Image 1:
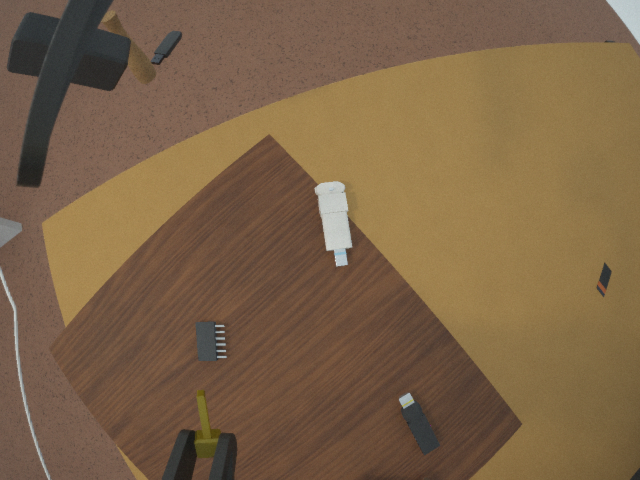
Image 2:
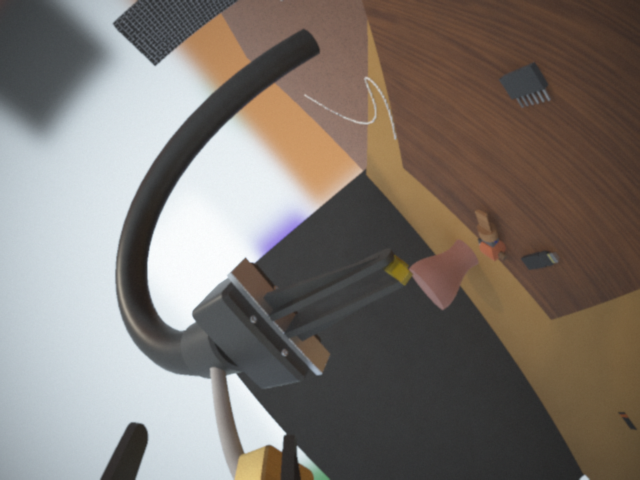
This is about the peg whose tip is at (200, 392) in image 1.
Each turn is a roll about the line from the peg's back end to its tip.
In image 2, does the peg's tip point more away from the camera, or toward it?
Toward
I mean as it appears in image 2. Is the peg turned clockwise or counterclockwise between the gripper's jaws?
Counterclockwise
